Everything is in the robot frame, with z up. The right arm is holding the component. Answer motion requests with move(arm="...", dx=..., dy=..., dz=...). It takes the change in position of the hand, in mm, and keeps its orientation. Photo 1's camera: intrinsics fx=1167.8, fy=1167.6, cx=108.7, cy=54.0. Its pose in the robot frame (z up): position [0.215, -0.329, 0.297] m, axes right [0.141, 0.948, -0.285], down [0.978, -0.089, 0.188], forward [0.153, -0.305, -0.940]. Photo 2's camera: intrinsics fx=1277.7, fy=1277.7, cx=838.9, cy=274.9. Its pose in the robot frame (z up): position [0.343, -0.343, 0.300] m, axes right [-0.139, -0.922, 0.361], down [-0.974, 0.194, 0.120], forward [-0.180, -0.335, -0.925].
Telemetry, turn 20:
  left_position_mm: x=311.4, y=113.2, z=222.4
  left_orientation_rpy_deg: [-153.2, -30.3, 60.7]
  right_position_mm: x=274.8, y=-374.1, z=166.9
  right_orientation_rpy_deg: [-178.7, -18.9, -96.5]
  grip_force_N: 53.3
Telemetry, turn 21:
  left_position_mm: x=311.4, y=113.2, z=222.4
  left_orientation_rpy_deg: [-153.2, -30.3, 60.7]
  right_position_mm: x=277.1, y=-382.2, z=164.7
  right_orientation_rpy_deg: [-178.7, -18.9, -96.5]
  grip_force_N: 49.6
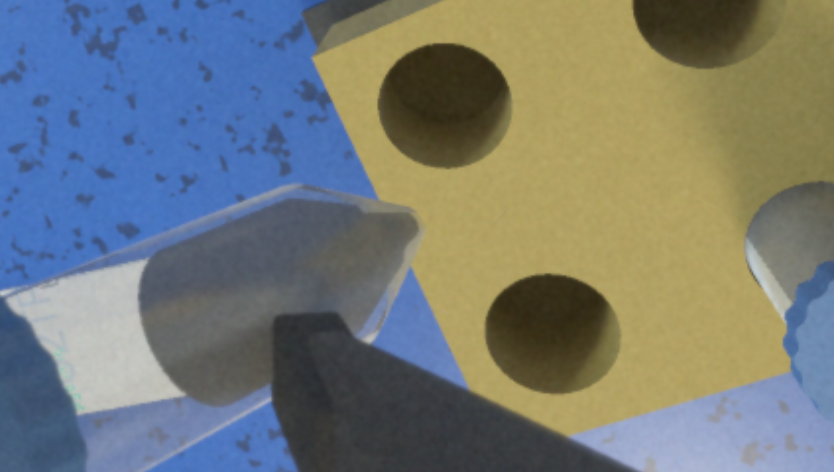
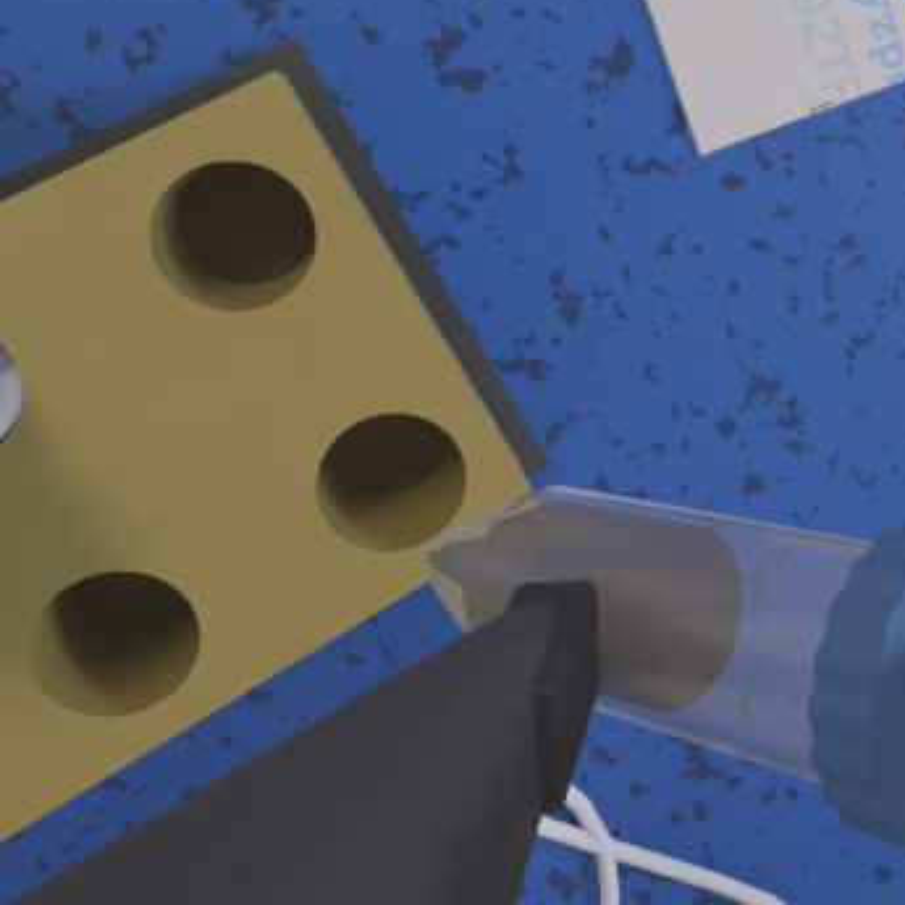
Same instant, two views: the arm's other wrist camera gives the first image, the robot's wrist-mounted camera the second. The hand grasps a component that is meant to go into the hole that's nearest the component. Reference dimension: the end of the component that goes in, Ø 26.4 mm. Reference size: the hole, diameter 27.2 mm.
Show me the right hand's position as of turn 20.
x=274.8, y=-374.1, z=166.9
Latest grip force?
49.6 N
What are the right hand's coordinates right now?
x=277.1, y=-382.2, z=164.7
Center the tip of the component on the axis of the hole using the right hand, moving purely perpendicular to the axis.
move(arm="right", dx=-4.8, dy=5.3, dz=0.0)
